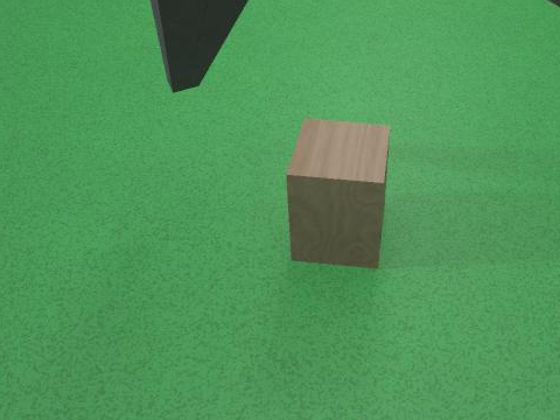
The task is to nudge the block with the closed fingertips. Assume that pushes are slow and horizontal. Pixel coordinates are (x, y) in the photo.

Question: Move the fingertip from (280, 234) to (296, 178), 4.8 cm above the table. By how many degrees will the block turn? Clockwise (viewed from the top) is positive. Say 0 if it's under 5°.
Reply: 14
